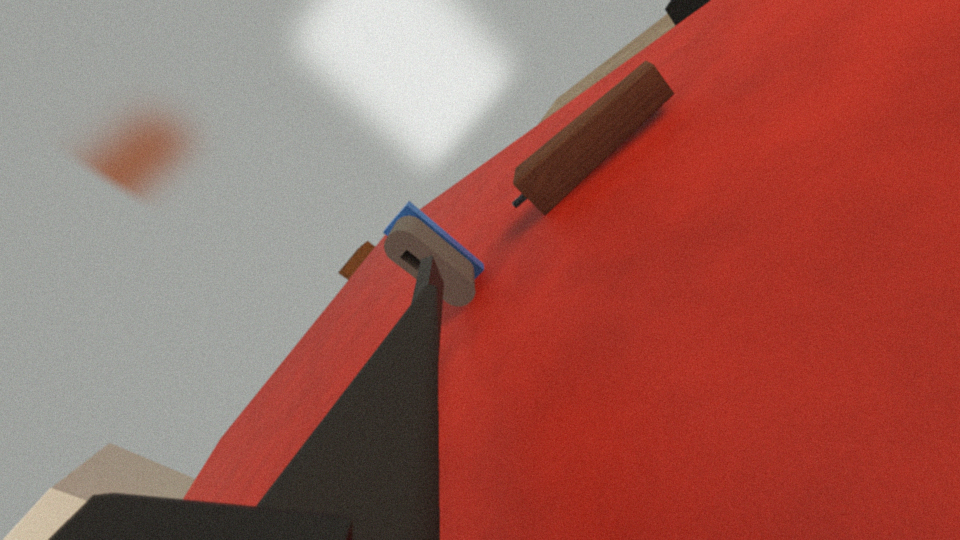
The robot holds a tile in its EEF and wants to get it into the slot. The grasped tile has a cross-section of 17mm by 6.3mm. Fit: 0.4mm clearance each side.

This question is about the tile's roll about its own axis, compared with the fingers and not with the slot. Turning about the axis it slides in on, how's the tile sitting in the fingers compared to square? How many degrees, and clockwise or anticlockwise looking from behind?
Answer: 26 degrees anticlockwise

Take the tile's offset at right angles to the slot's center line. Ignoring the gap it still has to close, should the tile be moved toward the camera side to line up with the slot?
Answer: No

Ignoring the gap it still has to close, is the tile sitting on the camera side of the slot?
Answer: Yes

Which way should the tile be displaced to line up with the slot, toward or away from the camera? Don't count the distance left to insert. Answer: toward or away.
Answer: away

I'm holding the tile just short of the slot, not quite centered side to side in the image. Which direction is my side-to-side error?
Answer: Rightward.

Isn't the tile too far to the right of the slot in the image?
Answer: Yes

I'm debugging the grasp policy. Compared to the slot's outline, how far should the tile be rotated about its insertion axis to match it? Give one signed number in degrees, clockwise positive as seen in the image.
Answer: -30°

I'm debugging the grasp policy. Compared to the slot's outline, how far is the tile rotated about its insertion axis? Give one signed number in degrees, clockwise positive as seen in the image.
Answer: 30°
